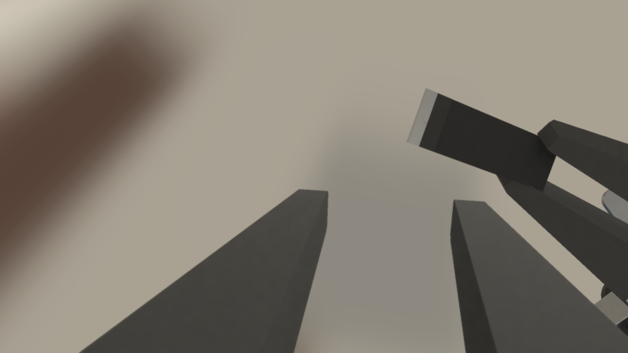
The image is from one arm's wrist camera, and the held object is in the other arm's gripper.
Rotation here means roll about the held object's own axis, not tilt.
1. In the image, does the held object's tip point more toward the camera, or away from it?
toward
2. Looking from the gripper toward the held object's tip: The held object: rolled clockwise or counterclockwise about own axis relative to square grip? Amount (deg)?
31 degrees clockwise
